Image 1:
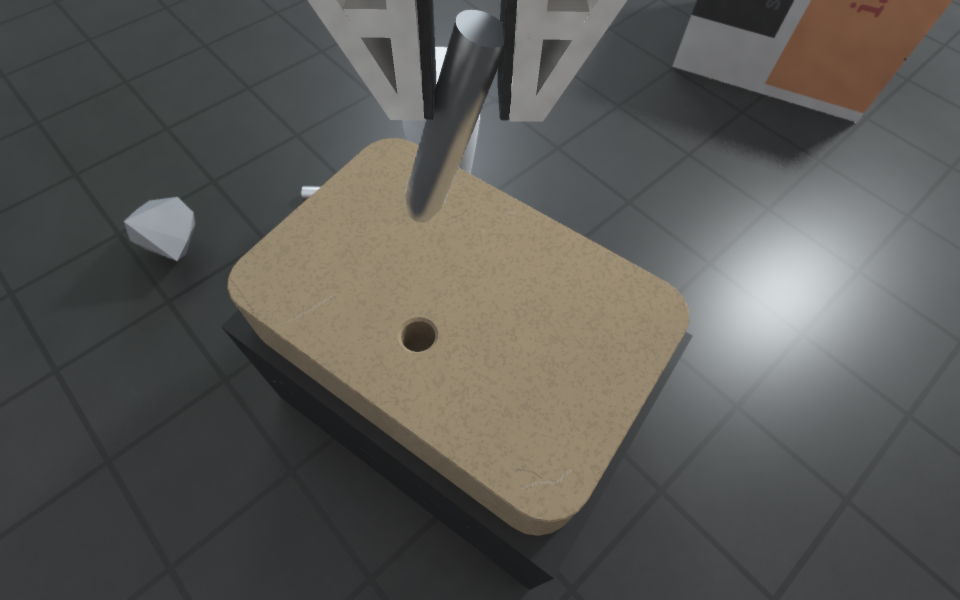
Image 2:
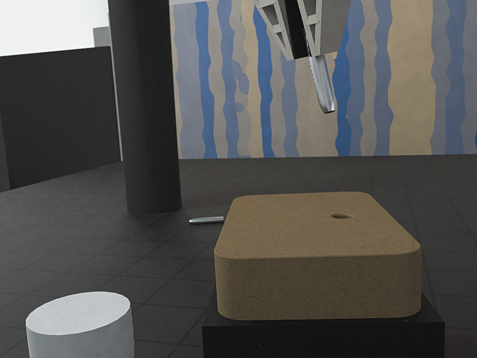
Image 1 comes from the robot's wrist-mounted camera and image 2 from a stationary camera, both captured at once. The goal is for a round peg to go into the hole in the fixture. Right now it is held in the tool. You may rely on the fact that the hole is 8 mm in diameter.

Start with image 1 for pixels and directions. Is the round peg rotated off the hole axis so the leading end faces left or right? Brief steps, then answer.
Leading end at (420, 211)
30 mm back along its center line: (470, 65)
If it were straight, that would be at (402, 57)
The difference has a component of 66.7 px right
At about 8.0 px/mm, that's 66.7 / 8.0 = 8.3 mm
Its rear end leans asin(8.3 / 30) = 16° that way, so its leading end points left
=> left
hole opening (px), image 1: (418, 334)
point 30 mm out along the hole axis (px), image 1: (405, 263)
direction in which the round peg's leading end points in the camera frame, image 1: [-0.30, 0.49, 0.82]
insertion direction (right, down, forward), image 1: [-0.02, 0.50, 0.87]
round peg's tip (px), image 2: (329, 112)
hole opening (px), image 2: (342, 215)
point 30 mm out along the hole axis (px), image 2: (341, 142)
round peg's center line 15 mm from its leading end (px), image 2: (321, 75)
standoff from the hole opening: 41.9 mm
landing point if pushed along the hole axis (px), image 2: (331, 215)
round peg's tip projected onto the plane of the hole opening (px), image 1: (432, 324)
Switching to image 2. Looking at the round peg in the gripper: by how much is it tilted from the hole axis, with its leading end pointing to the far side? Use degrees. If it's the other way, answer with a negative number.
-12
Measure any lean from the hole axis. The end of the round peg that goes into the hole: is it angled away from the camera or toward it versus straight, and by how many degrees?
Toward the camera, 12°
